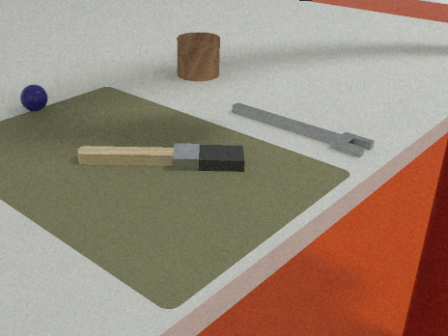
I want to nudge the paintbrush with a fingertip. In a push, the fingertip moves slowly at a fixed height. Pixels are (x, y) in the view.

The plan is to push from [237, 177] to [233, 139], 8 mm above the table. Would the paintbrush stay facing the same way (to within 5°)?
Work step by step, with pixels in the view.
In the view, it goes mostly up.
The center of mass is at [171, 156].
The push's line passes right of the center of mass.
Pushing up, right of the center of mass, turns it counterclockwise.
Answer: No
